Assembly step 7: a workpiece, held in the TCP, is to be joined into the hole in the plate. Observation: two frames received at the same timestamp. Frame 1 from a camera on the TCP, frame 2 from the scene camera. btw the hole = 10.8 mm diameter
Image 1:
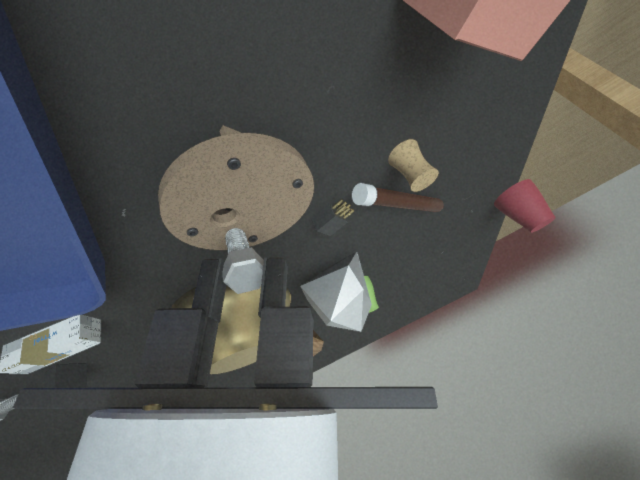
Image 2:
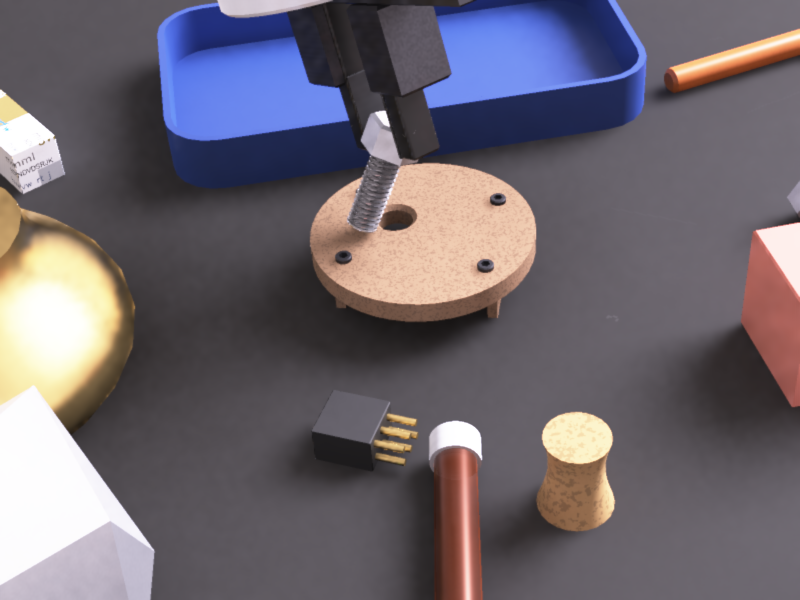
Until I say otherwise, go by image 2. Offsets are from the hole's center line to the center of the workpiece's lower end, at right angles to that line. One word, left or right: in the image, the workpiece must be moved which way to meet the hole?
right

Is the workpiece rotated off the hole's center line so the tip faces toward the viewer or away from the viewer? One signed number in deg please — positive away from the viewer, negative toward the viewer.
-11

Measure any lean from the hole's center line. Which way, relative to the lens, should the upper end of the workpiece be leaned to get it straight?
Toward the lens

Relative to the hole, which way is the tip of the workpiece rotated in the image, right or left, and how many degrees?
Left, 24 degrees

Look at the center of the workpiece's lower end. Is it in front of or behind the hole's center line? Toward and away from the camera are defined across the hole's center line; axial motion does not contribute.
In front

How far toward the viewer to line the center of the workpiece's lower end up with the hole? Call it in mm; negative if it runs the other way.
-6.4
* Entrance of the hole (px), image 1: [225, 217]
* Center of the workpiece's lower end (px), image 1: [235, 236]
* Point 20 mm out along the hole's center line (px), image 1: [235, 252]
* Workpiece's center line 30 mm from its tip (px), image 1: [244, 270]
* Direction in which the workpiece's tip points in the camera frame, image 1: [-0.37, -0.48, 0.79]
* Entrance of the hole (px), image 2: [395, 217]
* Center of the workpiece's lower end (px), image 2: [361, 225]
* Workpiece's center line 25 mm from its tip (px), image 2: [388, 153]
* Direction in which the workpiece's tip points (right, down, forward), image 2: [-0.33, 0.83, 0.45]
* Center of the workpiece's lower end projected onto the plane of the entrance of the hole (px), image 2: [362, 233]
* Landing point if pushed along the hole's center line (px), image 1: [233, 231]
